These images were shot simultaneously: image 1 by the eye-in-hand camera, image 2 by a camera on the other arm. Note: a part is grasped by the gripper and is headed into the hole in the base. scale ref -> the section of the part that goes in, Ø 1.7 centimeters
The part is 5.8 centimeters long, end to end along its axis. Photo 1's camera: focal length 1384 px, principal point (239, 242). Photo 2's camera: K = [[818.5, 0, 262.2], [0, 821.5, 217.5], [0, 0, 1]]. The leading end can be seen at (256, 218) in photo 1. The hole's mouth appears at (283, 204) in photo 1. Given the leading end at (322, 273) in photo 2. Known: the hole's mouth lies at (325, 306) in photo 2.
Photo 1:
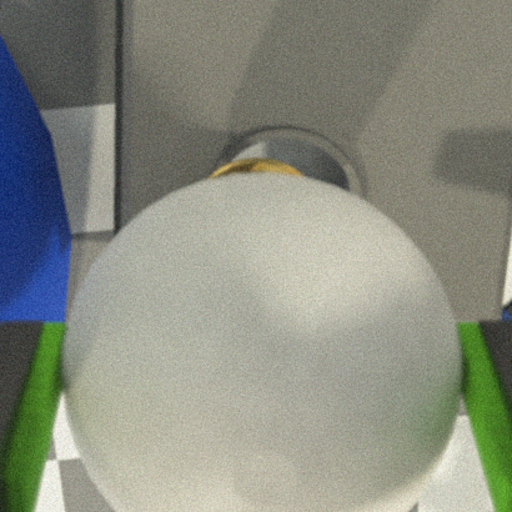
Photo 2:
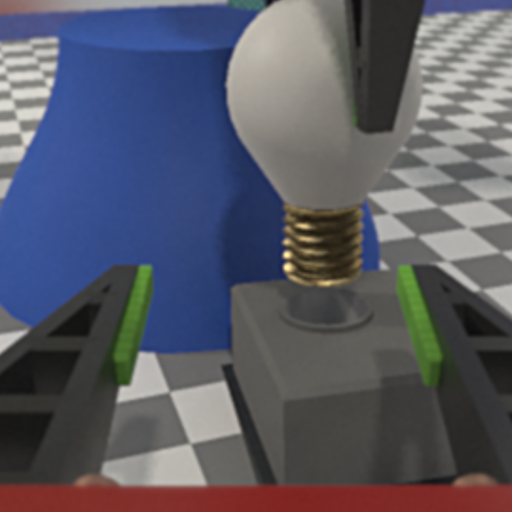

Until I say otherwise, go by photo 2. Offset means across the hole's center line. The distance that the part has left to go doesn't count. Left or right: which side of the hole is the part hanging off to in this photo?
left
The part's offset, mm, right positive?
-0.7 mm
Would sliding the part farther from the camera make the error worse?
Yes
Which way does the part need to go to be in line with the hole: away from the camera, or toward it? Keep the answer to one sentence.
It needs to go toward the camera.
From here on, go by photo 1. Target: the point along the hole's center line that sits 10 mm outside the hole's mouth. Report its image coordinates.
(286, 234)
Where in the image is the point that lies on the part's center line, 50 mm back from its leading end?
(263, 427)
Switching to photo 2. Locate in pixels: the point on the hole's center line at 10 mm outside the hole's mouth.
(326, 262)
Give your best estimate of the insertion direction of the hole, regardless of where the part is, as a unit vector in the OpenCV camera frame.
[0.02, 0.95, 0.32]
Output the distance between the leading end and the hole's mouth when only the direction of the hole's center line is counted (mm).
6.2 mm
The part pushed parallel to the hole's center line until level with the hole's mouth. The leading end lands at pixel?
(322, 299)
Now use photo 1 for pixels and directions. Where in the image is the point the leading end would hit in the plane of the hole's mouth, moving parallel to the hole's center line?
(256, 200)
